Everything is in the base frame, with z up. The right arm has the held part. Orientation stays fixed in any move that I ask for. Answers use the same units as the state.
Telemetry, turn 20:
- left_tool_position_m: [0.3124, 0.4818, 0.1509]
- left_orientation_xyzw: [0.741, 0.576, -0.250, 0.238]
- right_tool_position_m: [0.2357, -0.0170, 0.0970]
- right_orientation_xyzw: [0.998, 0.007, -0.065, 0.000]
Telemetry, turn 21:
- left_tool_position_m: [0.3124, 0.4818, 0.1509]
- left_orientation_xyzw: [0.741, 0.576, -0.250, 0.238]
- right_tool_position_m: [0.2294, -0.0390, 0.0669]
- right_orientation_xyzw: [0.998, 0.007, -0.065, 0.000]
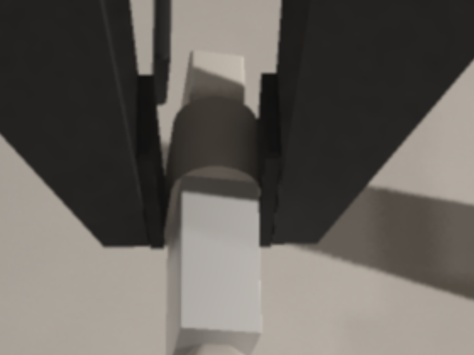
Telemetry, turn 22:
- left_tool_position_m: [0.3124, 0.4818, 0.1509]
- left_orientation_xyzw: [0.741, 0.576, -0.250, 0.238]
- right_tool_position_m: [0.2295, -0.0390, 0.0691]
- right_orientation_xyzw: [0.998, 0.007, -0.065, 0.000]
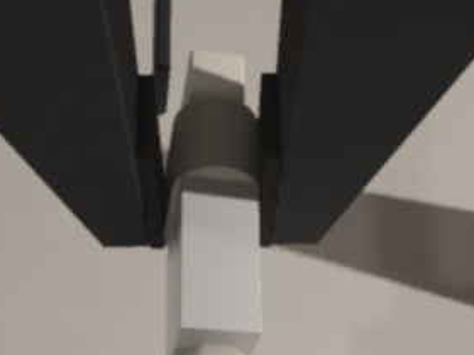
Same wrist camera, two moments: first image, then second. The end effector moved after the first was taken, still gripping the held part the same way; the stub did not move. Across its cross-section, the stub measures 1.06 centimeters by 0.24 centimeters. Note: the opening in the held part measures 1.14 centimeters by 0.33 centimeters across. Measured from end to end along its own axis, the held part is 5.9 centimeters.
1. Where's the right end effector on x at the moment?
0.2295
